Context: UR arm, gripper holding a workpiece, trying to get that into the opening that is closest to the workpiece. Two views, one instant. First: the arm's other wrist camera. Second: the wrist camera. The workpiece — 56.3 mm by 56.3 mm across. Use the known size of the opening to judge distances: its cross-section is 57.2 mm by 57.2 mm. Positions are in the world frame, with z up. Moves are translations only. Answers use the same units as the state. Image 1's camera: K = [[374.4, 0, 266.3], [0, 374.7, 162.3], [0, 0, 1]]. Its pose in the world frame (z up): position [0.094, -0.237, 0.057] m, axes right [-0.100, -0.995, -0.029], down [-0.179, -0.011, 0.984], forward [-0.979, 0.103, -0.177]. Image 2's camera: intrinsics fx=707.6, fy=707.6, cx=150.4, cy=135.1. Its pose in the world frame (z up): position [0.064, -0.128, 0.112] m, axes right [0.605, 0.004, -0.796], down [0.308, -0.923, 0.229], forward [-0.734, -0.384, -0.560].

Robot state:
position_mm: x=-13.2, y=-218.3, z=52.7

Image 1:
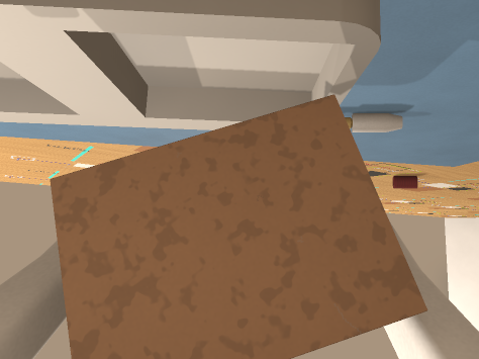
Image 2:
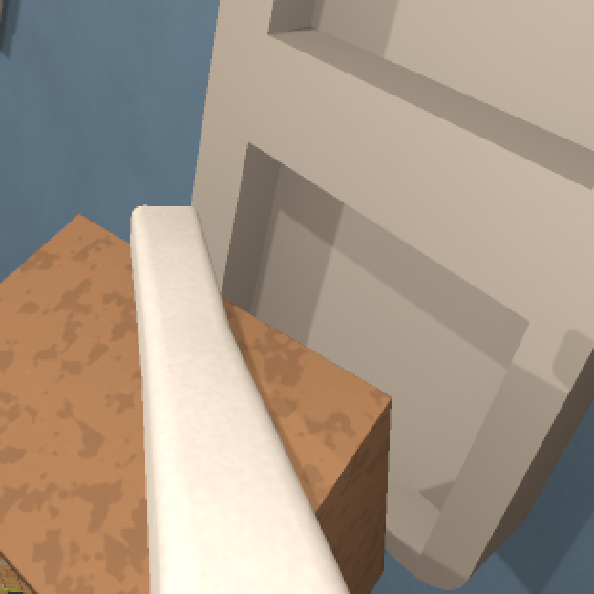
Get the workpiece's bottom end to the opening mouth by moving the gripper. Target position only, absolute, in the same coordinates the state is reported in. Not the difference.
x=-12.0, y=-218.4, z=28.9
